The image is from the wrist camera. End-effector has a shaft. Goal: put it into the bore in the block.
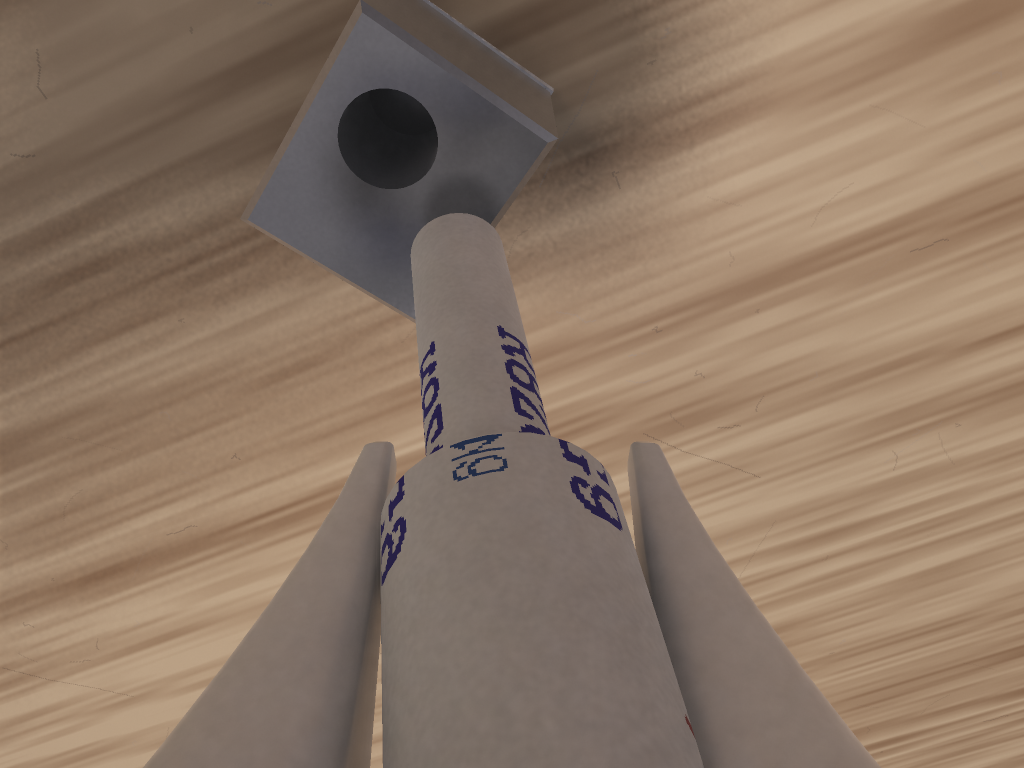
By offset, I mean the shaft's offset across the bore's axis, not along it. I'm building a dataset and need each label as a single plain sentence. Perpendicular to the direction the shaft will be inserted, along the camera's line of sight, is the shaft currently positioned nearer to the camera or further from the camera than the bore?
It is positioned further from the camera.

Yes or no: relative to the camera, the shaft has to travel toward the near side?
Yes

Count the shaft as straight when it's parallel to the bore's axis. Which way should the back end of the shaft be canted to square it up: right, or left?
It should be canted left.

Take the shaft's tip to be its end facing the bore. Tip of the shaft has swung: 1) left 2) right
1

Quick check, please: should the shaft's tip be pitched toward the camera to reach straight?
No

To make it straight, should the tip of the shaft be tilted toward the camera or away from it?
The tip should be tilted 5° away from the camera.
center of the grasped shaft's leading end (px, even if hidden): [456, 251]
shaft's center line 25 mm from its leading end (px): [471, 341]
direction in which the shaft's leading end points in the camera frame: [-0.13, -0.61, 0.78]
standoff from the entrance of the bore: 8 mm
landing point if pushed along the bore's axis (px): [459, 233]
